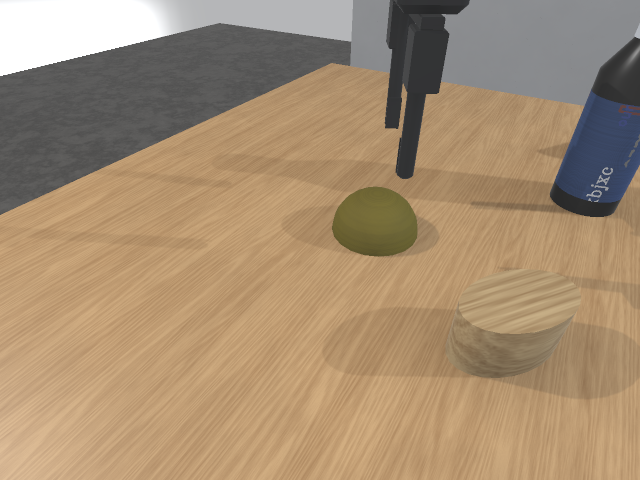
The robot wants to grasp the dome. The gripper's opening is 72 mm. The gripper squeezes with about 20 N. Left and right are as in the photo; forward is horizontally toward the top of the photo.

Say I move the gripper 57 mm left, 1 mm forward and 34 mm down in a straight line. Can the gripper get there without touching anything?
Yes.
